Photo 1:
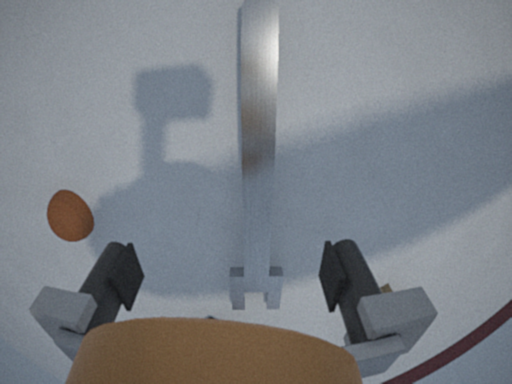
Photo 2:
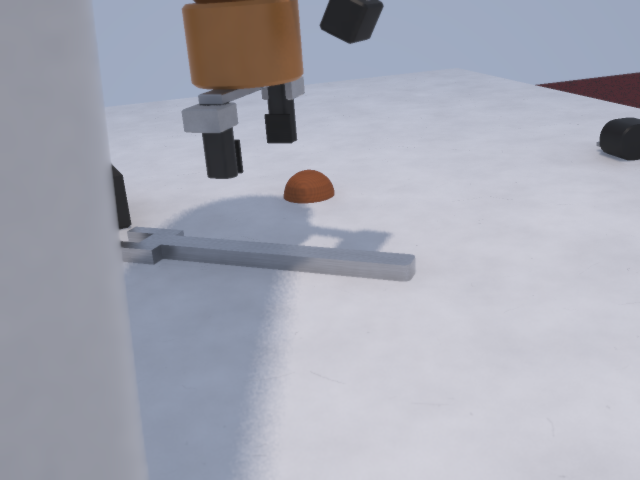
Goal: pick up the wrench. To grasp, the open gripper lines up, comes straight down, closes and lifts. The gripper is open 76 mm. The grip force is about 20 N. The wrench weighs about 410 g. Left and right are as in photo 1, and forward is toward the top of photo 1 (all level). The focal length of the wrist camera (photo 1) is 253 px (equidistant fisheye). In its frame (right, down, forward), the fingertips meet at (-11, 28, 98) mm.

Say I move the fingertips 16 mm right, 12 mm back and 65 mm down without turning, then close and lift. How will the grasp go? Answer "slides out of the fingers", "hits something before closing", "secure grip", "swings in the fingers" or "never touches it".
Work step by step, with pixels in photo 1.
Open fingertips: (201, 207) and (318, 204)
Their height above the table: 5 mm
Way in: clear.
The fingers overlap it by 6 mm from their tips.
Width at the pads: 18 mm
Once gripped, the pads press on it head-on.
Weight: about 410 g
Center of mass: (257, 206), 0 mm horizontally from the middle of where it's gripped
The pads can hold that.
Answer: secure grip
